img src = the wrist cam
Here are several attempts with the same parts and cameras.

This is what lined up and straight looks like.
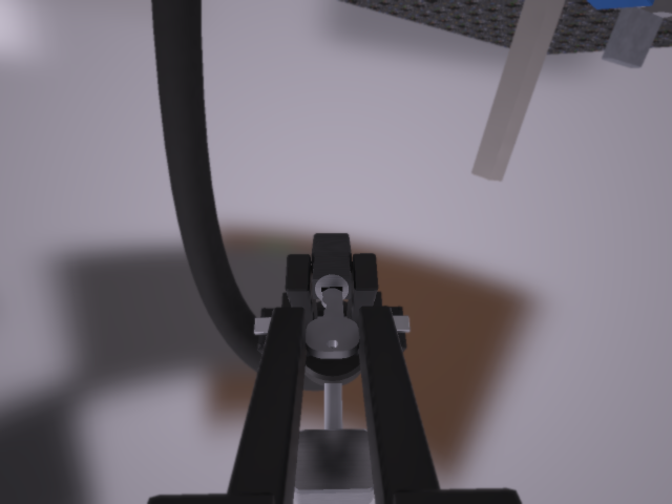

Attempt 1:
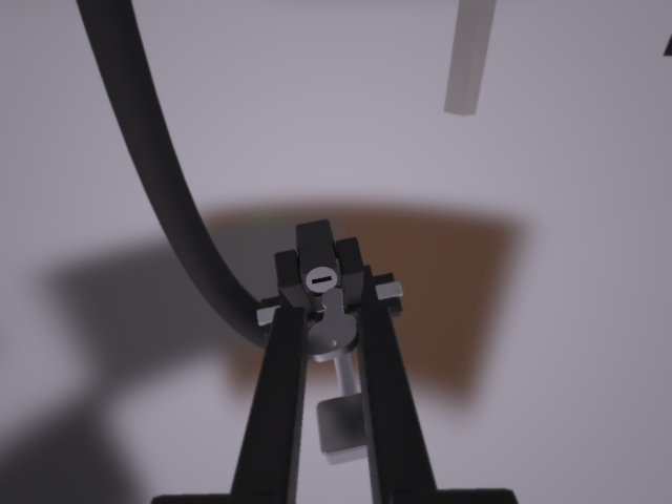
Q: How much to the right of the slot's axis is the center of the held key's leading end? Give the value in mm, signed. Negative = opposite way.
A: 3.8

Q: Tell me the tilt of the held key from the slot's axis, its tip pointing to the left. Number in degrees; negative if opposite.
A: -6

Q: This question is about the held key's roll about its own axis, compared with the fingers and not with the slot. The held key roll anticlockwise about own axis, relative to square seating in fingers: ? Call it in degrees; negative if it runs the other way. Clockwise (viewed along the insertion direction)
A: 21
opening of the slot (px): (321, 279)

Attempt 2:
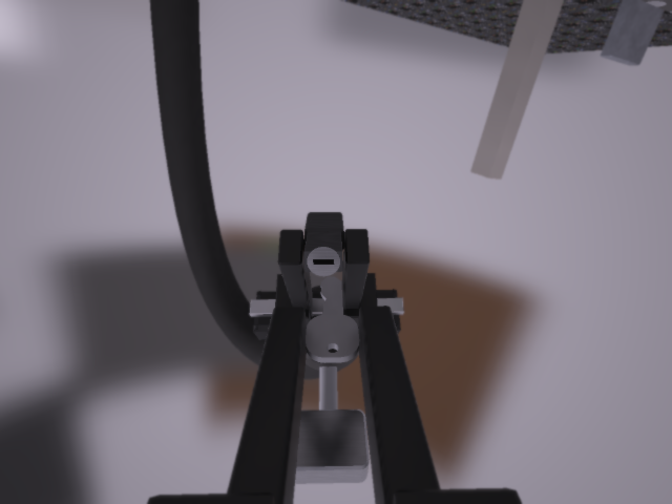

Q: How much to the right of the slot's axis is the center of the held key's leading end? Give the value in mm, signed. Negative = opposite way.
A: 3.3

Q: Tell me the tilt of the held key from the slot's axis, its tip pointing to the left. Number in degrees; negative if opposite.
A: 1

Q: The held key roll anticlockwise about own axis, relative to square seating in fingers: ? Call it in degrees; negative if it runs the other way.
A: 0
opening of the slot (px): (323, 261)

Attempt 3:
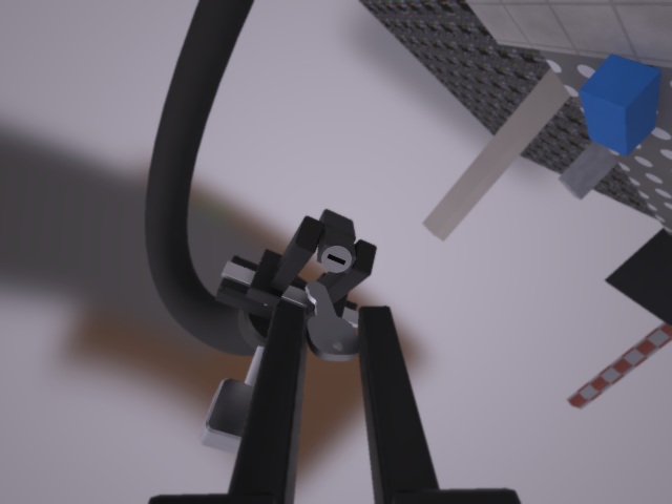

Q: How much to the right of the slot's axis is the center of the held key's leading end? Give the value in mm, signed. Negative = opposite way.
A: -10.3

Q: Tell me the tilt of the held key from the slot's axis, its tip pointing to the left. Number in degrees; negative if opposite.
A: 15

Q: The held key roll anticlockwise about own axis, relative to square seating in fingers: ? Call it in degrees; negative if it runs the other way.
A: -20
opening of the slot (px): (336, 259)

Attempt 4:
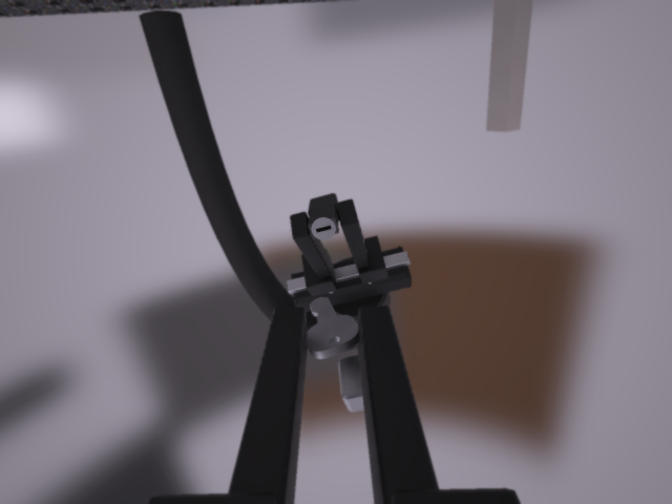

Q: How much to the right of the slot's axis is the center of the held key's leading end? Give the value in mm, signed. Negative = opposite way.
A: -1.1

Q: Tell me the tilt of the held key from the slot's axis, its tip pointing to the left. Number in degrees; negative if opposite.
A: 11

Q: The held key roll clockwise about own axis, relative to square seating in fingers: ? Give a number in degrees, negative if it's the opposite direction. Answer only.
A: -17
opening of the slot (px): (323, 228)

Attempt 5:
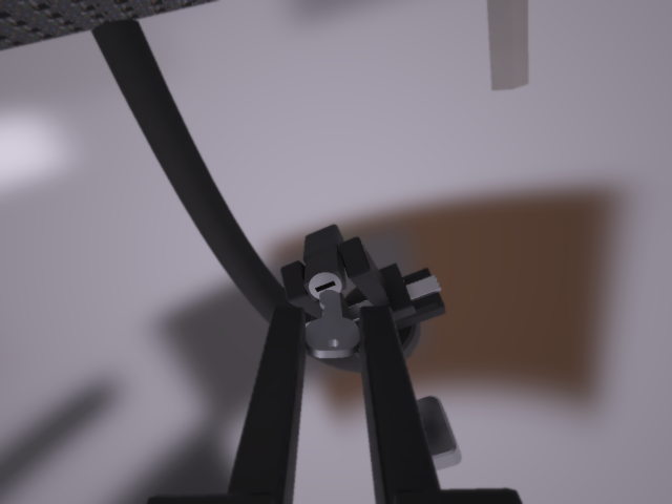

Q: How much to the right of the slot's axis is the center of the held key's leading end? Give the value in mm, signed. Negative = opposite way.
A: 1.5

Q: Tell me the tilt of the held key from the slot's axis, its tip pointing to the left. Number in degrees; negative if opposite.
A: 1

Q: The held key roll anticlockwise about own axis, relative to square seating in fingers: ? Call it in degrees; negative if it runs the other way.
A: 0
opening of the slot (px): (325, 286)

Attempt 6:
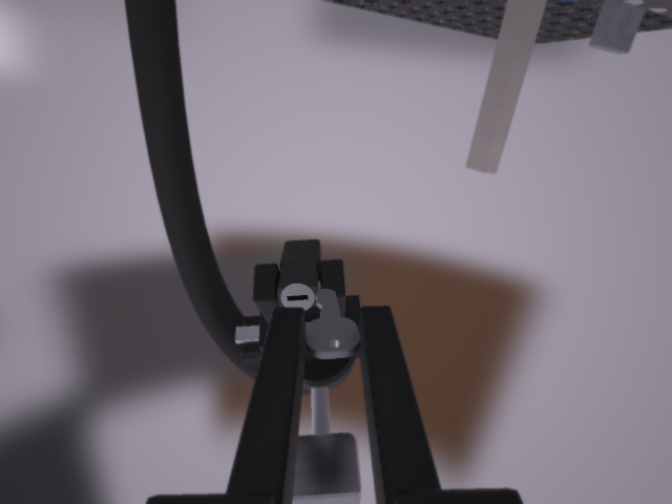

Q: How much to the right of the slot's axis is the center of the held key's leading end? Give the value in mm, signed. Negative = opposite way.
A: 11.6

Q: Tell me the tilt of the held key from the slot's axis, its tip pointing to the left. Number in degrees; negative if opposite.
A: 5

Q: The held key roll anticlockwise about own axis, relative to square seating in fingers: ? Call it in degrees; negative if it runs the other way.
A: 0
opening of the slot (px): (297, 297)

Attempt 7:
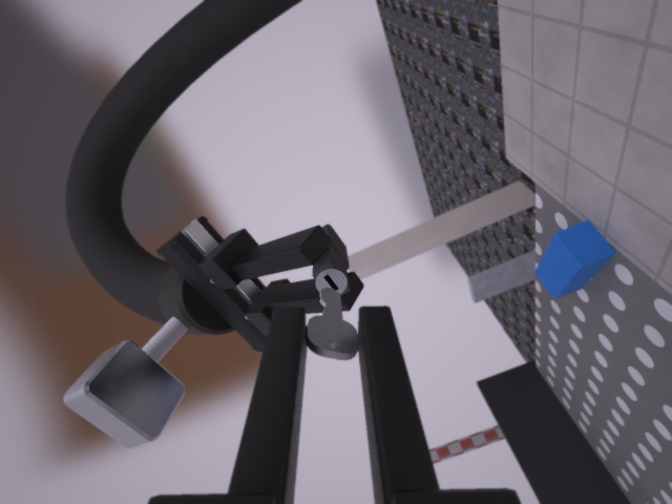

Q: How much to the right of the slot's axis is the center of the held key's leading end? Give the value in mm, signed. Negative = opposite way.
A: -1.0

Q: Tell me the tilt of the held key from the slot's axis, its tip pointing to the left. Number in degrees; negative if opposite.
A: 1

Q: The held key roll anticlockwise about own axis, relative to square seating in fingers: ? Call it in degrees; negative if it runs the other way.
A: -16
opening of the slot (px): (331, 282)
